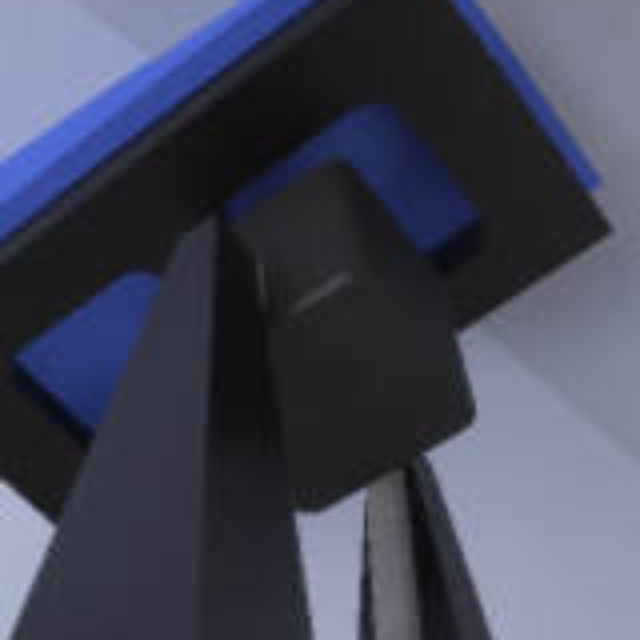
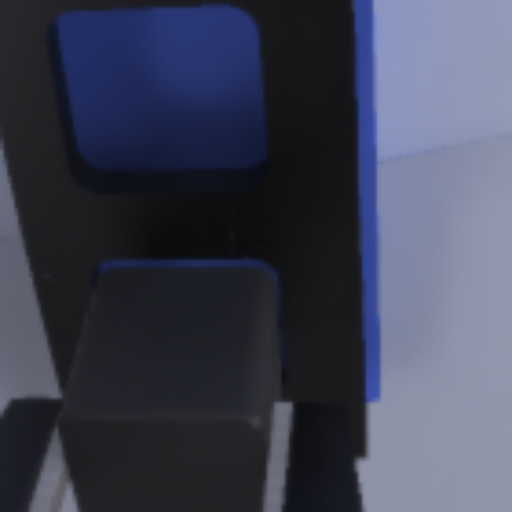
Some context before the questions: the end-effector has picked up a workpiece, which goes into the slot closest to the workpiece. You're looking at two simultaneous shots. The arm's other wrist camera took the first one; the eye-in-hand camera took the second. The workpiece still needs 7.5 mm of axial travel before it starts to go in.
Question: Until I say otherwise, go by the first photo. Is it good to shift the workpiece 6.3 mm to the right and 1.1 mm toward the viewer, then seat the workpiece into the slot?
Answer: Yes. It's already straight, so go ahead.

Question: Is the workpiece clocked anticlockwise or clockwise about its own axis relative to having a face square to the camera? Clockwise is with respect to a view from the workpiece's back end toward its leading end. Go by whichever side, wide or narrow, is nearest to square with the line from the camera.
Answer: anticlockwise
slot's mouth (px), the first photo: [357, 226]
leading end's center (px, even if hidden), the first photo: [317, 270]
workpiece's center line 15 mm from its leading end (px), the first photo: [324, 332]
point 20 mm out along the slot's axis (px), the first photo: [376, 303]
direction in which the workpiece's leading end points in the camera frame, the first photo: [0.04, -0.55, 0.83]
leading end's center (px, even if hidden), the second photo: [192, 334]
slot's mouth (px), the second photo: [191, 333]
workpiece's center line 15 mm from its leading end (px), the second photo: [180, 407]
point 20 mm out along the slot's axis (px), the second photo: [174, 428]
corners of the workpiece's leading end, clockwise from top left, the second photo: [99, 268], [270, 267], [278, 395], [122, 395]
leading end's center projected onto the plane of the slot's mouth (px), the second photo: [198, 301]
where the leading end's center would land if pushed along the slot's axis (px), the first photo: [312, 242]

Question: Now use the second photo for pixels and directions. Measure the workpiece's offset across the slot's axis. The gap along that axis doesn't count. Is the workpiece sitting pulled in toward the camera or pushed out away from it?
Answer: Pulled in toward the camera, 6.4 mm.

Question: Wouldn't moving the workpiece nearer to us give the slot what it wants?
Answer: No
